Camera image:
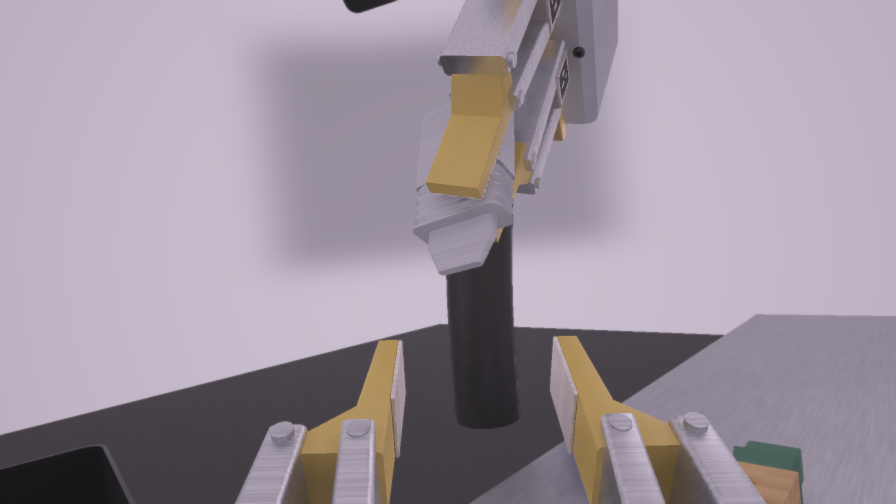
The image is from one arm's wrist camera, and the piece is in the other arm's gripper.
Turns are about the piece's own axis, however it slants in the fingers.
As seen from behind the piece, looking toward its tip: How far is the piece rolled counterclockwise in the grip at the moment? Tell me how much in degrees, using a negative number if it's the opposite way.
-18
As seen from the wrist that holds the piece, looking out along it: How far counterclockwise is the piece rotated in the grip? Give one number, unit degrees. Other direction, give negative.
-18
